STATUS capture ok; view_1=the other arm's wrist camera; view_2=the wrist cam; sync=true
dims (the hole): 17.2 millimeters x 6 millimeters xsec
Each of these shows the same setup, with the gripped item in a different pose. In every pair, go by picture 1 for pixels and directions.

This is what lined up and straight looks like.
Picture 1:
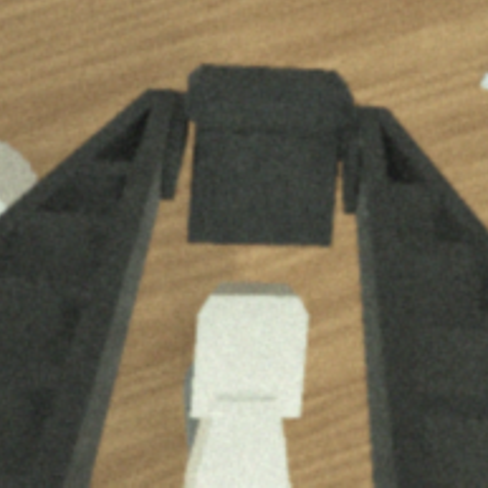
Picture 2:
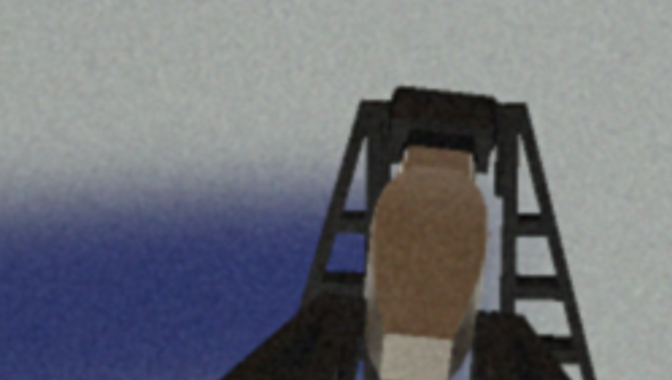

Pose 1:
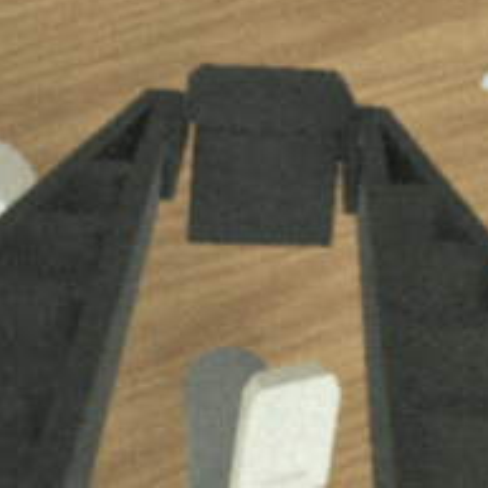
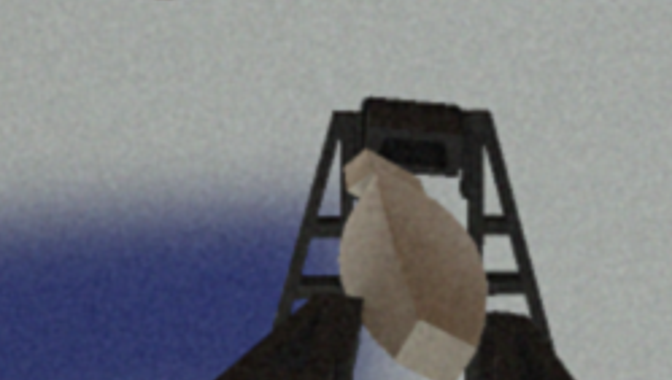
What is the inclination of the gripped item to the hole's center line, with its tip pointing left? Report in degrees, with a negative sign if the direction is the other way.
-3.4
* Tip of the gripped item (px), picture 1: [289, 374]
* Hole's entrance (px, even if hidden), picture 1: [258, 231]
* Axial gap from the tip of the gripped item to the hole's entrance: 0.0243 m
